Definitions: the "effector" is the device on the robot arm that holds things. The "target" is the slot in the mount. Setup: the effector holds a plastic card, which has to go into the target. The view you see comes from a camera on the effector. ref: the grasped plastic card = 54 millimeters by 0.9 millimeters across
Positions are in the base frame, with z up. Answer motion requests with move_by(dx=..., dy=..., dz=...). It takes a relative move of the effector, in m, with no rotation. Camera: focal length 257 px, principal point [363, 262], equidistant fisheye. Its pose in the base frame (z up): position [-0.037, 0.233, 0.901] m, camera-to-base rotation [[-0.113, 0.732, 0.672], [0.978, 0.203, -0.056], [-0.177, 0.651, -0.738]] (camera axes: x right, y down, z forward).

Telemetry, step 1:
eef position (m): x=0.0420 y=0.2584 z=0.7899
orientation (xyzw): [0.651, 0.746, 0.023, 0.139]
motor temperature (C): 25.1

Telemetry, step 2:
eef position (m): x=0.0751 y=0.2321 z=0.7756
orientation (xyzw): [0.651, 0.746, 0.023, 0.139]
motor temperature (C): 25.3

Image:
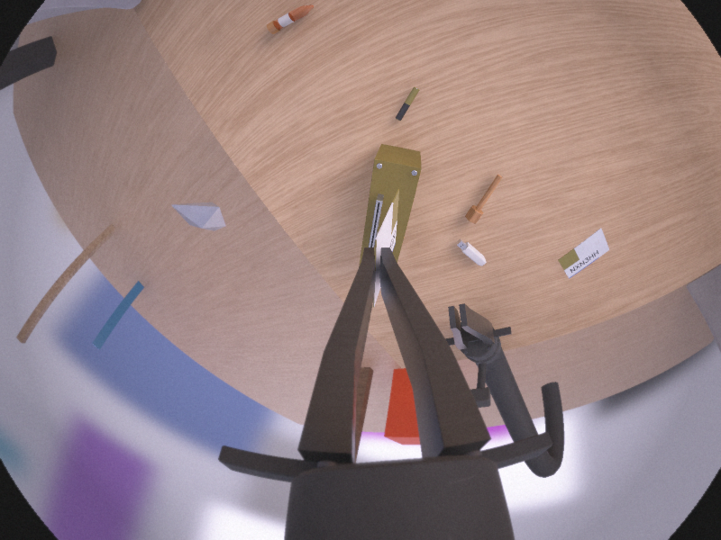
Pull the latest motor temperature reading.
25.3 C

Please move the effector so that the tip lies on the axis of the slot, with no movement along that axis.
move_by(dx=0.0221, dy=-0.0184, dz=0.0000)

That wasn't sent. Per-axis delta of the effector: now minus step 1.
x=0.0331 y=-0.0263 z=-0.0143
